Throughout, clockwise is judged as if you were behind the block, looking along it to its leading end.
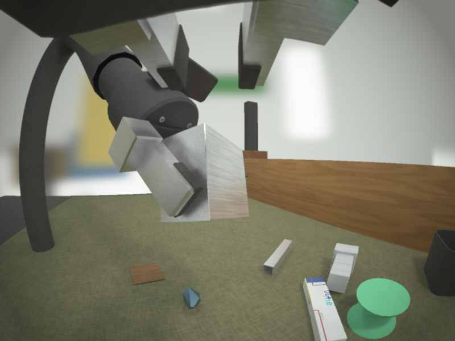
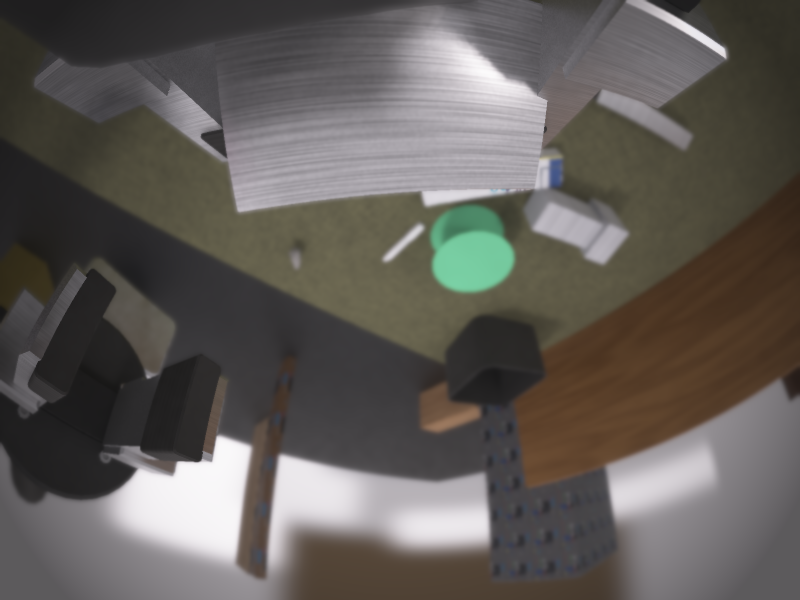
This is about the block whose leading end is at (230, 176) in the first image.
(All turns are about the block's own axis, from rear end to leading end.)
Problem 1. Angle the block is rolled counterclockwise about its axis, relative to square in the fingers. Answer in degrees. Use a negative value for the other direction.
+14.5
